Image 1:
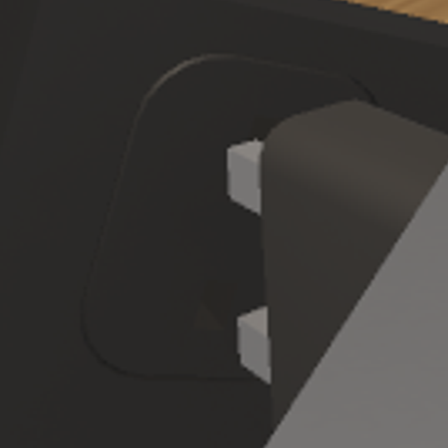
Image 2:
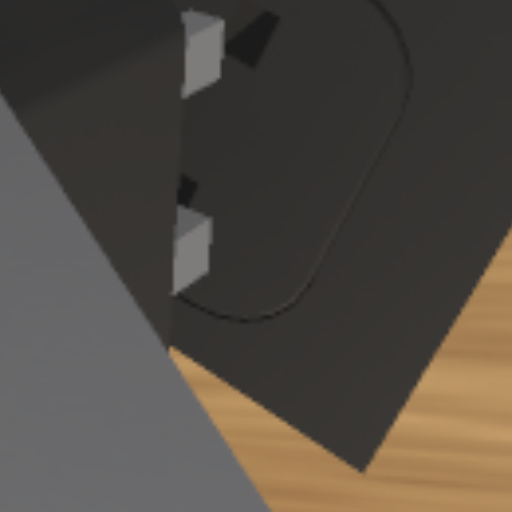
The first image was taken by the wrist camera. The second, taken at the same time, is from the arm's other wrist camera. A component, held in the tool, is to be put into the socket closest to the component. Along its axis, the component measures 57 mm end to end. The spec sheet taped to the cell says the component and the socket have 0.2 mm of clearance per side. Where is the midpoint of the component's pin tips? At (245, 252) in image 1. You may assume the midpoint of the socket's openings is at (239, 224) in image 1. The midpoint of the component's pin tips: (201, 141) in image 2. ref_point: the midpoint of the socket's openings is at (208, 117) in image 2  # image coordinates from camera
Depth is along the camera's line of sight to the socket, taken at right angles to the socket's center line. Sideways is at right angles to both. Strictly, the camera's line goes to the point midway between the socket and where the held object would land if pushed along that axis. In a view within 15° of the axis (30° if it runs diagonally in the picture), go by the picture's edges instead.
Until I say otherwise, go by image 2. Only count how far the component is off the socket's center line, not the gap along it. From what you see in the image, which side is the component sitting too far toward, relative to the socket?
The right
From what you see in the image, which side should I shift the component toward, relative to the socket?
The left
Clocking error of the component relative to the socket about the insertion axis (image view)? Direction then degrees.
CCW 19 deg
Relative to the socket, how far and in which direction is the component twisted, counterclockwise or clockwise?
It's twisted 19° counterclockwise.
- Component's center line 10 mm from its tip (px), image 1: (293, 280)
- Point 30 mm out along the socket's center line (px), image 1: (342, 333)
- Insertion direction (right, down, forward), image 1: [-0.52, -0.29, 0.80]
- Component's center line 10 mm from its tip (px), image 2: (145, 174)
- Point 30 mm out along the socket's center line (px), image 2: (88, 224)
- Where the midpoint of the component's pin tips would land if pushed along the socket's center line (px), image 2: (225, 119)
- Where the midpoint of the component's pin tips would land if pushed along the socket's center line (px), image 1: (224, 229)
